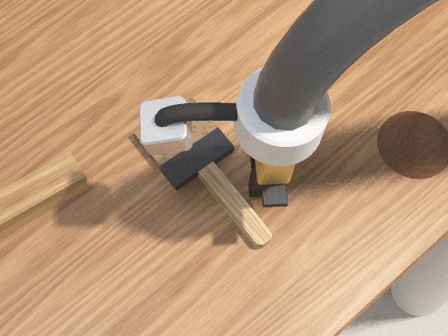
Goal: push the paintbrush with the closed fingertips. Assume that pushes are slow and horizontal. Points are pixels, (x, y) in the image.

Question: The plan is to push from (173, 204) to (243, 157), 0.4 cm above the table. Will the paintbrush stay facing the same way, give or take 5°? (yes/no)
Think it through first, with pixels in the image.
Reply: In the image, it goes mostly right.
The center of mass is at (199, 161).
The push's line passes below the center of mass.
Pushing right, below the center of mass, turns it counterclockwise.
Answer: no
